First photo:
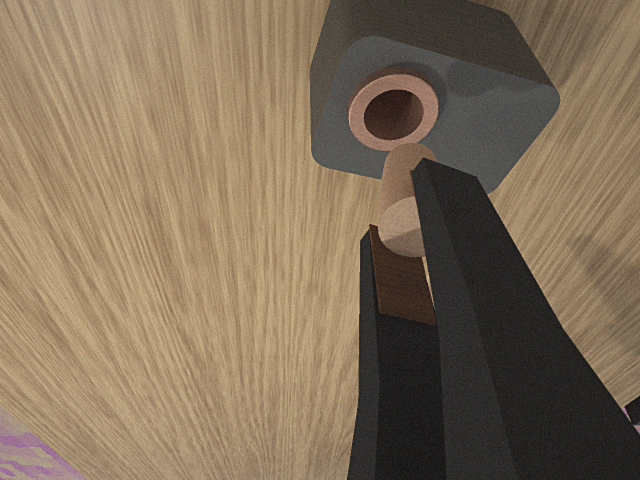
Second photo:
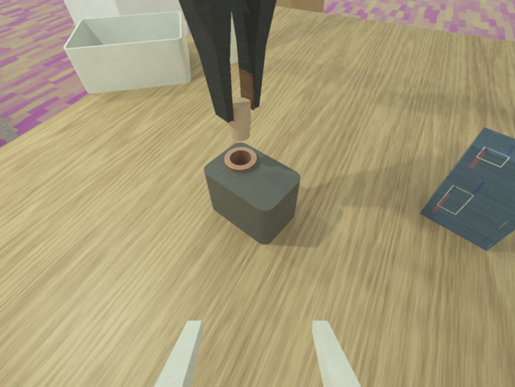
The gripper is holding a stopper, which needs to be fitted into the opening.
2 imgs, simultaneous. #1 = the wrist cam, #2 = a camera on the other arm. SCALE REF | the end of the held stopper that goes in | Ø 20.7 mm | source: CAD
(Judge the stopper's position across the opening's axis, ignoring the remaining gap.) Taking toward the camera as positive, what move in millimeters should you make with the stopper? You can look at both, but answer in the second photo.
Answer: -1.1 mm
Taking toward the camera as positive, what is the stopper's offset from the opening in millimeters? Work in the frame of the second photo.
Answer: 1.1 mm
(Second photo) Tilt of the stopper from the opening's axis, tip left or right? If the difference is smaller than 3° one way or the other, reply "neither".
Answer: neither
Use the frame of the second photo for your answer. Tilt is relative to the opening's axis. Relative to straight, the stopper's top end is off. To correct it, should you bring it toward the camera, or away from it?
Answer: toward
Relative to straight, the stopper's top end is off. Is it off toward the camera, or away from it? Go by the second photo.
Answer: away
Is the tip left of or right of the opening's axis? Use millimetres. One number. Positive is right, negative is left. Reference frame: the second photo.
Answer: 1.6
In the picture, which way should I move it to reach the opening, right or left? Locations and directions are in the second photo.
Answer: left
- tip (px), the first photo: (409, 165)
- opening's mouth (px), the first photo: (393, 116)
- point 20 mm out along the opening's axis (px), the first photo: (401, 151)
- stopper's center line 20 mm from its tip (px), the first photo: (415, 202)
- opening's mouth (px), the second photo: (240, 157)
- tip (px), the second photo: (240, 136)
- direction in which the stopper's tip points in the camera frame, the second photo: [0.04, 0.75, 0.66]
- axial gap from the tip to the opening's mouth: 26.6 mm
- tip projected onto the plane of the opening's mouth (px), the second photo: (242, 158)
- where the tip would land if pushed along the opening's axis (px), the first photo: (398, 116)
